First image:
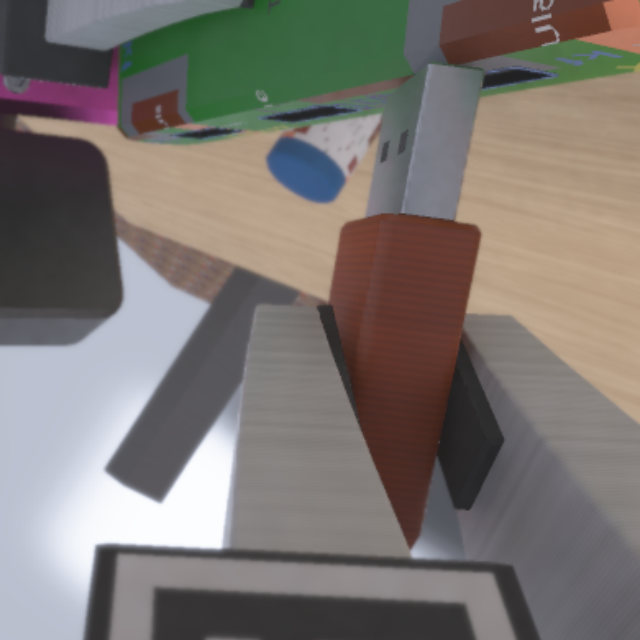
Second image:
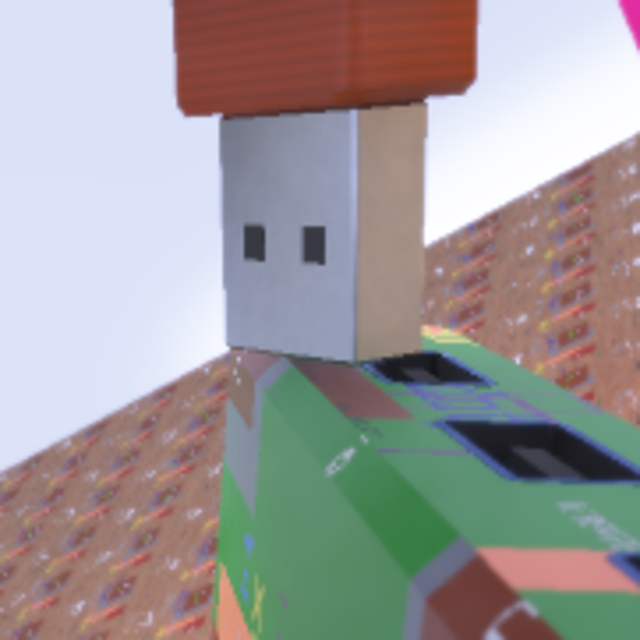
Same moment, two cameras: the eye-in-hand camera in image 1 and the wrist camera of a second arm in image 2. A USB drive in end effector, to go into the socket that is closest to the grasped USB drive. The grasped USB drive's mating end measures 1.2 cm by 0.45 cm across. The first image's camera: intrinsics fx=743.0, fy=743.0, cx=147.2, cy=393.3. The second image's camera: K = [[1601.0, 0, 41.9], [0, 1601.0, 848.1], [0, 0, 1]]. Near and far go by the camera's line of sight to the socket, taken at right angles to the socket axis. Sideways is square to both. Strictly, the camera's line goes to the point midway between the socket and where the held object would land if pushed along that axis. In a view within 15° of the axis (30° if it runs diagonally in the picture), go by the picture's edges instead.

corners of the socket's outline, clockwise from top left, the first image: (401, 89), (514, 67), (555, 75), (439, 95)
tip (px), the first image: (431, 82)
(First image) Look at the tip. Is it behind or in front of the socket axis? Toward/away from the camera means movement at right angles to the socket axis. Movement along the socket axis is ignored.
in front
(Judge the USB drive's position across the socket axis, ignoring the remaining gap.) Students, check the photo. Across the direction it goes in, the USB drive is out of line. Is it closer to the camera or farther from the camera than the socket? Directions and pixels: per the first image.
Closer
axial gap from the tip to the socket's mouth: 0.6 mm
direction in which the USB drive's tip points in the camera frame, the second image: [0.08, 0.91, 0.41]
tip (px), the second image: (319, 352)
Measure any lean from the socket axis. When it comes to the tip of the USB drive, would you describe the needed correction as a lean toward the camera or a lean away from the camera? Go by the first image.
Toward
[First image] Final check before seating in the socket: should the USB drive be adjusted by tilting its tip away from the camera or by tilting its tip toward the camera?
It should be adjusted by tilting its tip 4° toward the camera.
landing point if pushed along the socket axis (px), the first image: (432, 75)
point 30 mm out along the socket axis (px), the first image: (431, 409)
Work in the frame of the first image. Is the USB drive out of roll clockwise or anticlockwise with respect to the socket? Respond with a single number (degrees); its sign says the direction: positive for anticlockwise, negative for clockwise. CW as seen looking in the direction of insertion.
27
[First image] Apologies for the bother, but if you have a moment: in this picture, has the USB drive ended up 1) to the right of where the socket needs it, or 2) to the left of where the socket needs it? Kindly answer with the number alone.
2
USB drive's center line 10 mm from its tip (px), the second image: (318, 149)
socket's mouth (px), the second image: (415, 366)
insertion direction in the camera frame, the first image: [0.04, -0.98, -0.22]
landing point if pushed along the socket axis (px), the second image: (318, 363)
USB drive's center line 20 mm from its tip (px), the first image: (388, 313)
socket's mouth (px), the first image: (473, 83)
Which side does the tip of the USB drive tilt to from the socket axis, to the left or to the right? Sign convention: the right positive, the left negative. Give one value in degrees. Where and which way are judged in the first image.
4
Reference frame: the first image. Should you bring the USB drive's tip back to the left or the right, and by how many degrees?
The left, 4°
